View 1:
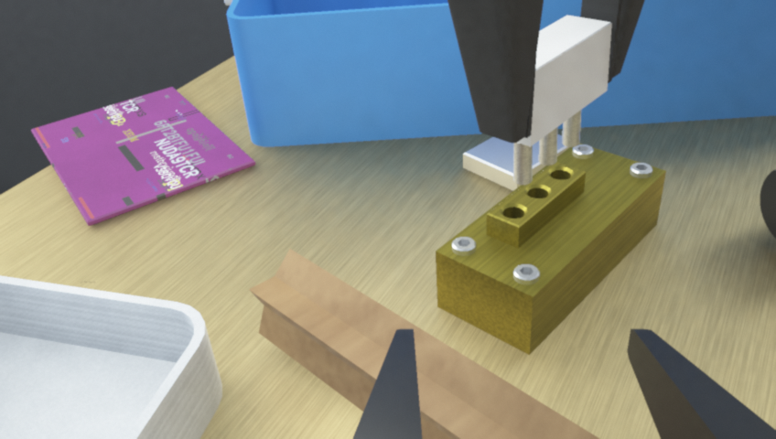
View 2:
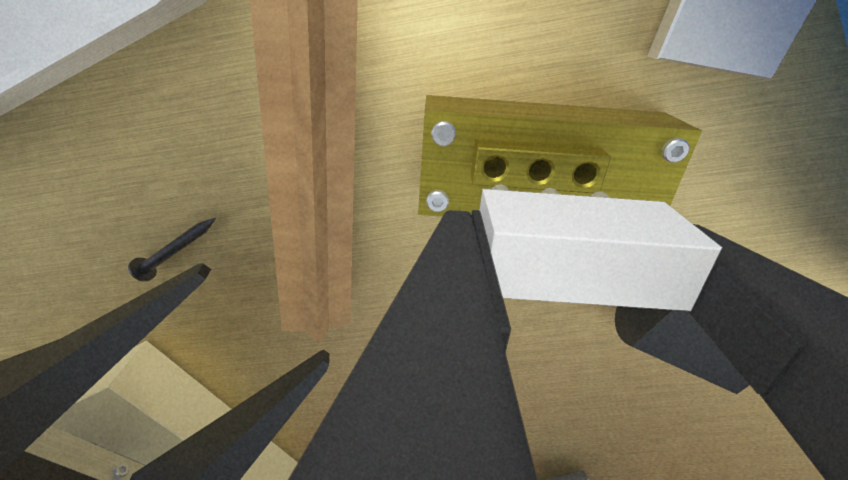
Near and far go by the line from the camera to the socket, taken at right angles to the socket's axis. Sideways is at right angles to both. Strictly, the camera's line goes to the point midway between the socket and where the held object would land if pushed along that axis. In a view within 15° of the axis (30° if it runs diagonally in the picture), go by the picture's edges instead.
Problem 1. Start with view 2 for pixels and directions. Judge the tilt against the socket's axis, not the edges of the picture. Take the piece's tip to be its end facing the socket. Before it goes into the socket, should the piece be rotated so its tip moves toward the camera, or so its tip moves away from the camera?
It should be rotated so its tip moves toward the camera.

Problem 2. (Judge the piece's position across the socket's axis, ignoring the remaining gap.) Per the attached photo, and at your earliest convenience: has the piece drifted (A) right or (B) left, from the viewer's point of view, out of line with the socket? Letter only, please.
B

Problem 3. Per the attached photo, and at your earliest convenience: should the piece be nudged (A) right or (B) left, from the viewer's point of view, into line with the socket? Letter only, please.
A

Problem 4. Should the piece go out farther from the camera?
No

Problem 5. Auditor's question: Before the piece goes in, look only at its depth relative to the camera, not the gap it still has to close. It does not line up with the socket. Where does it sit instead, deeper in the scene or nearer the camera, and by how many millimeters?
Deeper in the scene, 1.9 mm
